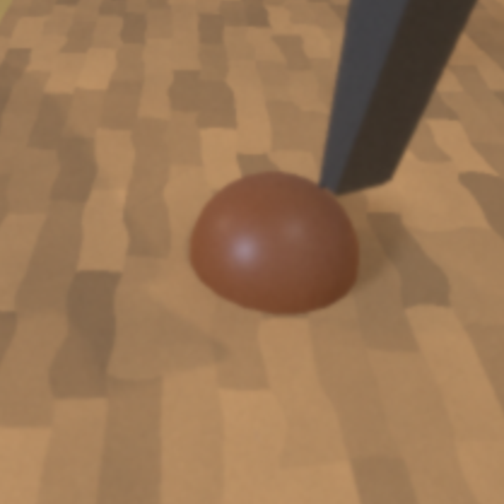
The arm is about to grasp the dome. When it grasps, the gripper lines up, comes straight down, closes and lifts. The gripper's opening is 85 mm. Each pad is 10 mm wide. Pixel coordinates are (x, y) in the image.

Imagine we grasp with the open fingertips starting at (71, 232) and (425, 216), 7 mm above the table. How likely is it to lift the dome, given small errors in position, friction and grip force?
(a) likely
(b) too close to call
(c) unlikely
b
